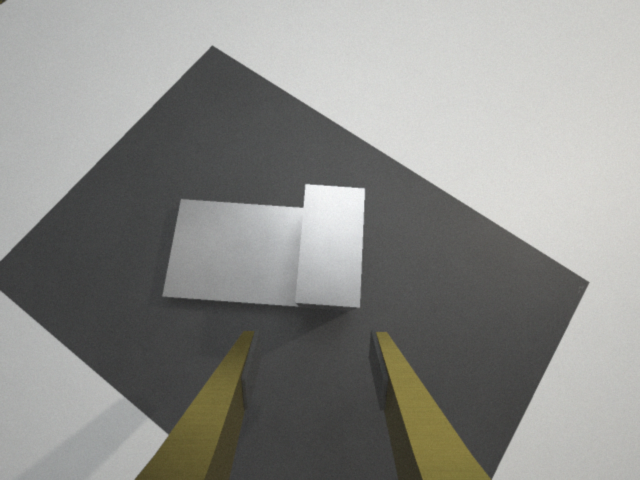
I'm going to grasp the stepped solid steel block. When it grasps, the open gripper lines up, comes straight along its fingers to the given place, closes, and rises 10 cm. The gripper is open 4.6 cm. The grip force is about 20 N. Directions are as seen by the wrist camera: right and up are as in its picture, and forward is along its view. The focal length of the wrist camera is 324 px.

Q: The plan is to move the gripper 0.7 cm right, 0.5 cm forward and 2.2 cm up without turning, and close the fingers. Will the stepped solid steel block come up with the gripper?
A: No.

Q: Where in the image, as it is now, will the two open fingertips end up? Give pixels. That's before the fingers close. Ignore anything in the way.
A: [277, 289] and [382, 290]

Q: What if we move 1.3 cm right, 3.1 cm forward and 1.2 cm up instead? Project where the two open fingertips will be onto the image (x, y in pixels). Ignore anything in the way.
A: [296, 300] and [385, 300]

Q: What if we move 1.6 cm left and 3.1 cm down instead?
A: [223, 417] and [332, 418]

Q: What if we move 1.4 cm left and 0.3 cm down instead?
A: [228, 351] and [337, 351]
